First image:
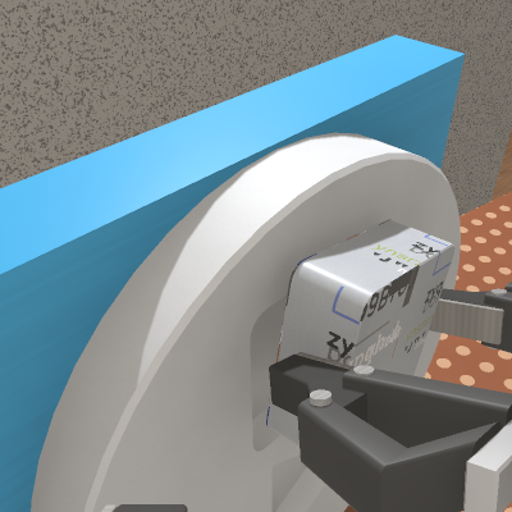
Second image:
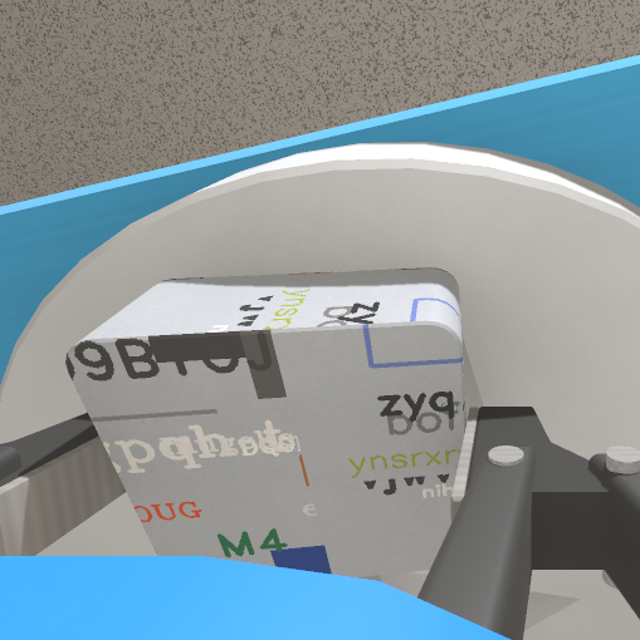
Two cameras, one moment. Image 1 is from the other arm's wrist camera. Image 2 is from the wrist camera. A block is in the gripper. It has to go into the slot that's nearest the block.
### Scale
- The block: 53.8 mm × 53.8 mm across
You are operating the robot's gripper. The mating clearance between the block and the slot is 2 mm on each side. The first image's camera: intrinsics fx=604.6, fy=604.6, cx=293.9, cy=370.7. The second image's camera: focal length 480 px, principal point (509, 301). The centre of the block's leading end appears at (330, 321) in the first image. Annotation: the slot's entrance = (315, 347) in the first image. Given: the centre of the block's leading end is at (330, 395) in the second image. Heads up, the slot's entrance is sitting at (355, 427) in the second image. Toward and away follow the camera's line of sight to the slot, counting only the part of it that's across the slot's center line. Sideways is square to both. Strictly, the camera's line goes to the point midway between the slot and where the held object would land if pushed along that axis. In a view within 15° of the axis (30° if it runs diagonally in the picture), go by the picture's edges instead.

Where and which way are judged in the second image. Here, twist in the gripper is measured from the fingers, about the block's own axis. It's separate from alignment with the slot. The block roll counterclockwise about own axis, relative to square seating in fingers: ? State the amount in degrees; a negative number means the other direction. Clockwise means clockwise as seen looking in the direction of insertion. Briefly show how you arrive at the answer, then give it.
Across its leading end, its midline runs from (188, 405) to (464, 386)
Square in the fingers, that would run from (188, 405) to (464, 386)
So it's rolled about 0°
Answer: 0

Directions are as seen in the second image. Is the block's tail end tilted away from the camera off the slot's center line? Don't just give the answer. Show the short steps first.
Leading end at (330, 395)
20 mm back along its center line: (303, 469)
If it were straight, that would be at (295, 471)
The difference has a component of 3.6 px towards the camera
At about 4.41 px/mm, that's 3.6 / 4.41 = 0.8 mm
Its tail end leans asin(0.8 / 20) = 2° that way, so its leading end points away from the camera
Answer: no

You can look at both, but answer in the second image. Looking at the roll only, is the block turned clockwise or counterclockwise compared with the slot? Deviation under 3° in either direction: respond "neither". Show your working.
Across its leading end, its midline runs from (188, 405) to (464, 386)
Matched to the slot, that would run from (200, 427) to (460, 363)
So it's rolled about 12° clockwise
Answer: clockwise

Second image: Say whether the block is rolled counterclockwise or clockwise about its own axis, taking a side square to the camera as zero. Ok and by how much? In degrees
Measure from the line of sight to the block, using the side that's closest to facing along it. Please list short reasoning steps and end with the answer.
Across its leading end, its midline runs from (188, 405) to (464, 386)
Square to the camera, that would run from (185, 356) to (455, 429)
So it's rolled about 25° counterclockwise
Answer: counterclockwise, 25°

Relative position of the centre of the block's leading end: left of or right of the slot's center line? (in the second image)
left

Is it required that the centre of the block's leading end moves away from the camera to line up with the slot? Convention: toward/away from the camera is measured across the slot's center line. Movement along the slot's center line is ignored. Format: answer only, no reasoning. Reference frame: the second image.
yes

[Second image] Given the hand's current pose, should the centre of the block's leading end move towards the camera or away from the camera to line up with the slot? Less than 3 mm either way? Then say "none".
away

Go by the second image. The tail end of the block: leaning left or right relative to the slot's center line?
right

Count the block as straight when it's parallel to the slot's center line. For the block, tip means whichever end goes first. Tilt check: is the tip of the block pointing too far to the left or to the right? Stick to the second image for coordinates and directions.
left
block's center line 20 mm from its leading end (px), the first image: (389, 350)
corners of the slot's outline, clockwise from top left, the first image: (249, 320), (379, 230), (359, 365), (253, 458)
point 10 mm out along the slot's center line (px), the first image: (340, 362)
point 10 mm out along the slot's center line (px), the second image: (343, 461)
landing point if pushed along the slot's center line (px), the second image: (336, 382)
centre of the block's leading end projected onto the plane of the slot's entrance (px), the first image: (318, 315)
